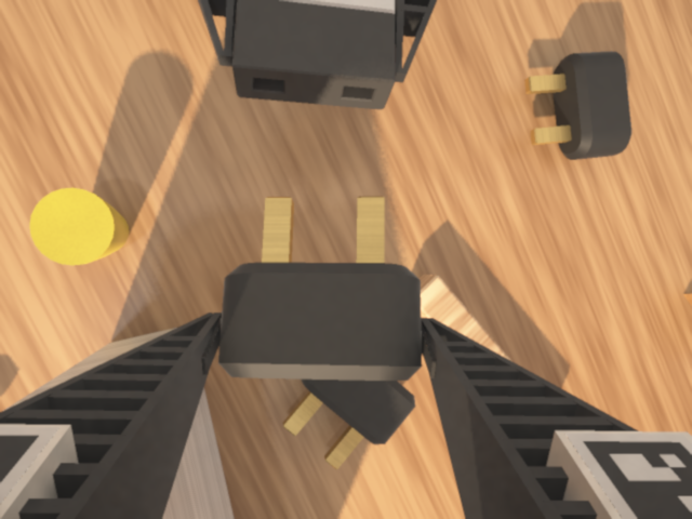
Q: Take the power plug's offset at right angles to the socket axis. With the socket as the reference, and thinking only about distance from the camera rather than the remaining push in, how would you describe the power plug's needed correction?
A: Closer to the camera

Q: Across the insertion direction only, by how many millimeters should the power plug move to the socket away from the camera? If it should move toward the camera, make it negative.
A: -4.3 mm

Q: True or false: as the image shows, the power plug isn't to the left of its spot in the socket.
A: True

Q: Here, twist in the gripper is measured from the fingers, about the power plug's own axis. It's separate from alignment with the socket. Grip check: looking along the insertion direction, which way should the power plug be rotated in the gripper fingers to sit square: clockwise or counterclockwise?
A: Clockwise

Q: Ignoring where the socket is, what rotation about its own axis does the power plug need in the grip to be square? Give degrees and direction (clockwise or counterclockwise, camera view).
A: 6.6° clockwise

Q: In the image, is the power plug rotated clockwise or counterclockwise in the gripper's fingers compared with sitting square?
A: counterclockwise

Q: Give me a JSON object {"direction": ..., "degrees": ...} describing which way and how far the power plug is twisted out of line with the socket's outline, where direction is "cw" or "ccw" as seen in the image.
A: {"direction": "ccw", "degrees": 11.3}

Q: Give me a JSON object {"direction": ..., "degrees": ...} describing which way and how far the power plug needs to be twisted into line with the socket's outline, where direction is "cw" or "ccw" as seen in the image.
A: {"direction": "cw", "degrees": 11.3}
